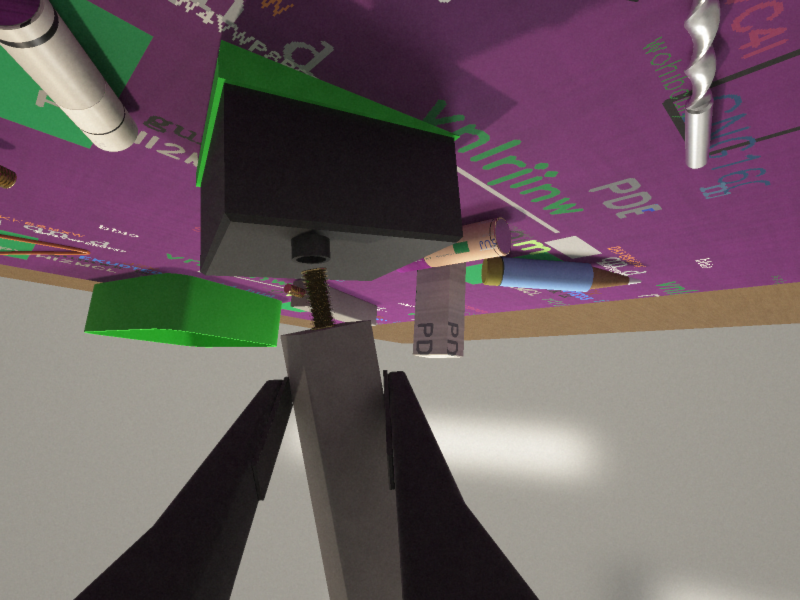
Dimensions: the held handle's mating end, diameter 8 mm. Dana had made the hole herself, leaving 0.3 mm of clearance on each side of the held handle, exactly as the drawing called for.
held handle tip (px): (313, 269)
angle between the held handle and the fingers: 70.7 degrees
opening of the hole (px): (311, 259)
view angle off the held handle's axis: 84.9 degrees
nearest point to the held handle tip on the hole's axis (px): (311, 267)
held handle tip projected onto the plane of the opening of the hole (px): (313, 262)
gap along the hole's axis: 2 mm
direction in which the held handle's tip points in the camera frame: [-0.18, -0.98, 0.00]
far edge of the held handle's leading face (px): (313, 270)
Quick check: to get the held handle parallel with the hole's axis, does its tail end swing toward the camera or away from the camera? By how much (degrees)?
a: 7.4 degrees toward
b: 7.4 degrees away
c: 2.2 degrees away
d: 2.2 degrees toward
a
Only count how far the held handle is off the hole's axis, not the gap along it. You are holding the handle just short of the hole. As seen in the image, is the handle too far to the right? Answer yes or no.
Yes
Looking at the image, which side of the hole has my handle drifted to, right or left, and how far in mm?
Right, 1 mm
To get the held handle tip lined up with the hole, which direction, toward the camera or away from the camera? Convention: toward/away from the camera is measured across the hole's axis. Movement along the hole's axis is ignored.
toward
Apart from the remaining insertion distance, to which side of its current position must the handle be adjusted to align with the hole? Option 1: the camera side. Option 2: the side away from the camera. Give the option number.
1
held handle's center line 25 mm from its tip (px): (328, 352)
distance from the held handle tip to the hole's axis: 3 mm
